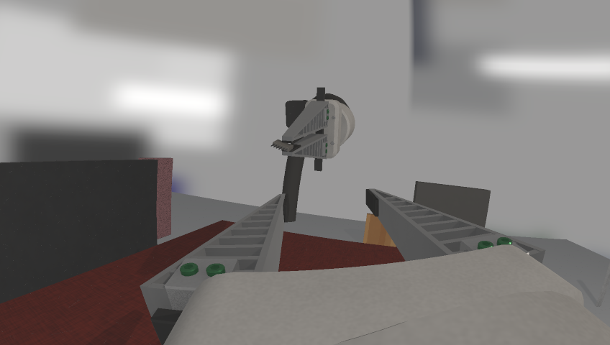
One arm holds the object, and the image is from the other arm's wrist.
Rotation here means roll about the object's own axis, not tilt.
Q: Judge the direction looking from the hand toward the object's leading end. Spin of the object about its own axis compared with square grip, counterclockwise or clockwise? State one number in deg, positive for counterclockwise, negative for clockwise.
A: 17
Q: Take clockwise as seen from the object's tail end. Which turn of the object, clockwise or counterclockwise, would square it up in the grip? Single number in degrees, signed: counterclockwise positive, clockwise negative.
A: -17
